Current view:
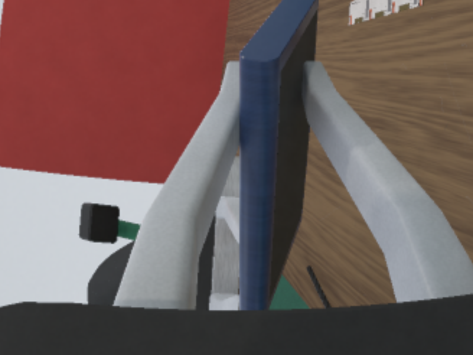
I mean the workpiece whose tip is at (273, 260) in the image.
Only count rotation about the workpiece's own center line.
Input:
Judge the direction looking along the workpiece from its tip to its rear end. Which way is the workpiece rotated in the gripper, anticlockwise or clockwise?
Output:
Anticlockwise
